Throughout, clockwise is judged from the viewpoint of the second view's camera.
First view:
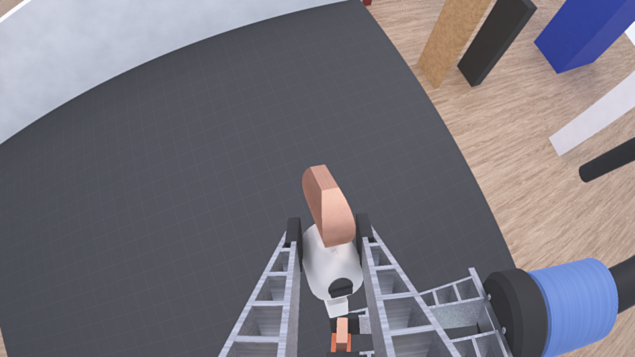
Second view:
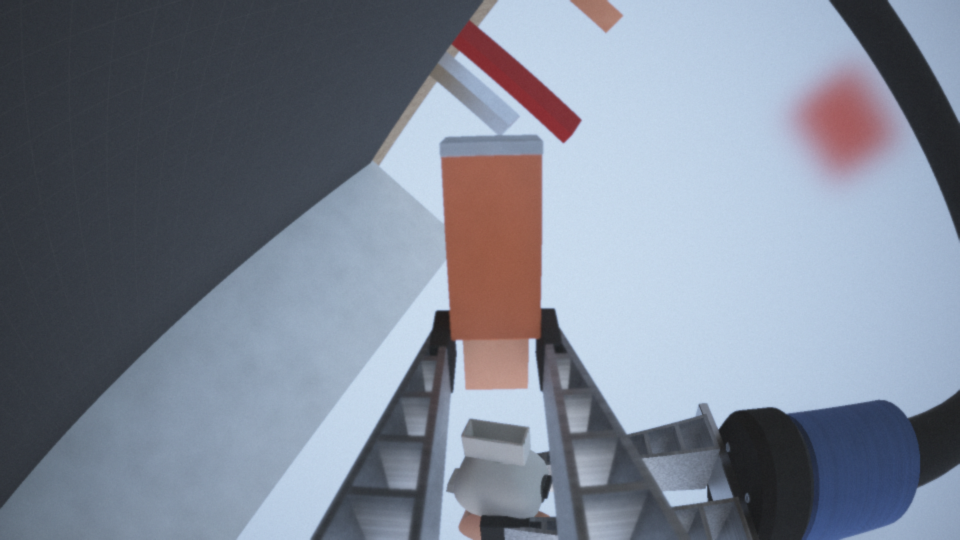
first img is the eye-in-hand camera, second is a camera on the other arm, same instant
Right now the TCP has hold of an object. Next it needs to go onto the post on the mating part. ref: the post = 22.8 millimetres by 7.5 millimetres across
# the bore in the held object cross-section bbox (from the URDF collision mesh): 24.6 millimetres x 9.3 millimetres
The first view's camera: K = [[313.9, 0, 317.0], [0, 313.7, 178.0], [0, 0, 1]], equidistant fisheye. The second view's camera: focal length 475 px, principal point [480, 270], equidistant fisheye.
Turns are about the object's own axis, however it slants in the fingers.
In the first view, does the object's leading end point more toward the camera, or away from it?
Away

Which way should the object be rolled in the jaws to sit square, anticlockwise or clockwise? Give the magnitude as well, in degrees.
13° anticlockwise

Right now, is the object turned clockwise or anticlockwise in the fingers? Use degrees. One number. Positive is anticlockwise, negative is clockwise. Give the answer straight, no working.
-13
